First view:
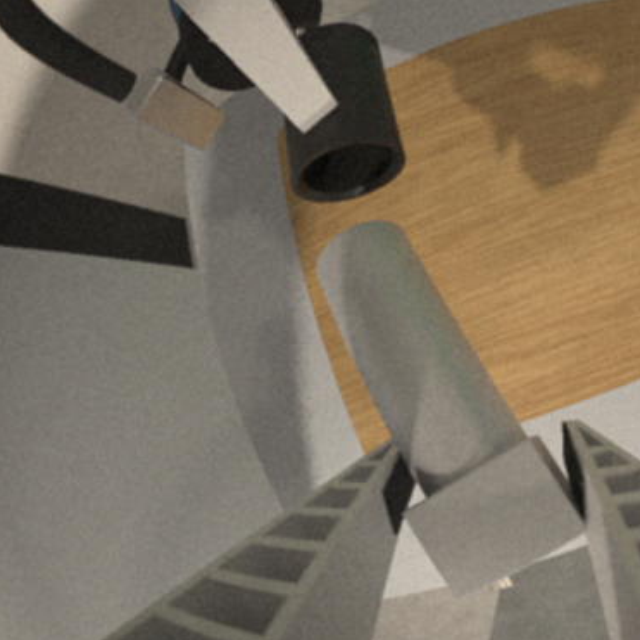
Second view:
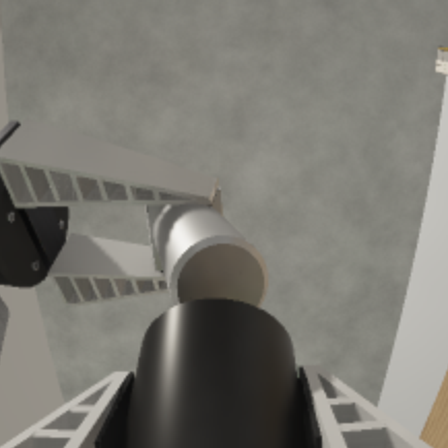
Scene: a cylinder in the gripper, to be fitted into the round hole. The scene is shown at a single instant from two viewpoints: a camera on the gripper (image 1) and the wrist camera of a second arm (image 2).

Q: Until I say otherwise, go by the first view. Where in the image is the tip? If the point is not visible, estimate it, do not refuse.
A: (359, 252)

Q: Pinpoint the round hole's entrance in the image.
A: (349, 174)

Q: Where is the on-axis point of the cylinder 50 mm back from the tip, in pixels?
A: (430, 387)

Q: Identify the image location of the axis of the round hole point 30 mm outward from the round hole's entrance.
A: (367, 255)

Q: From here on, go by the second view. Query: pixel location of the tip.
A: (221, 286)

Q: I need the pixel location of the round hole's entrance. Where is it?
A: (217, 358)

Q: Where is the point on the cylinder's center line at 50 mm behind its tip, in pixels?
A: (196, 244)

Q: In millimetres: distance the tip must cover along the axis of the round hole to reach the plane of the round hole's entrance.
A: 28 mm

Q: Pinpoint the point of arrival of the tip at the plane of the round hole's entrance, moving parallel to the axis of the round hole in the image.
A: (219, 352)

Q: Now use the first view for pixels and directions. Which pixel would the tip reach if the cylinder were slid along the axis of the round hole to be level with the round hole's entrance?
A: (343, 177)

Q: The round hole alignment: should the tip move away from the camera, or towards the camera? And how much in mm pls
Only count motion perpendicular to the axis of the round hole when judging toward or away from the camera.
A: Towards, 1 mm

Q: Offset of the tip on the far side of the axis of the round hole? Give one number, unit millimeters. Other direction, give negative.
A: 1

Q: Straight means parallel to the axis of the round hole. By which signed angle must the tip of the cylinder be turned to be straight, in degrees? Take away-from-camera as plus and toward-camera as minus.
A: -19°

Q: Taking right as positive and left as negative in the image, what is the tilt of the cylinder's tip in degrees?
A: -10°

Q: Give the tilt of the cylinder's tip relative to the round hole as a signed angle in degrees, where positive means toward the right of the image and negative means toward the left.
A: -10°
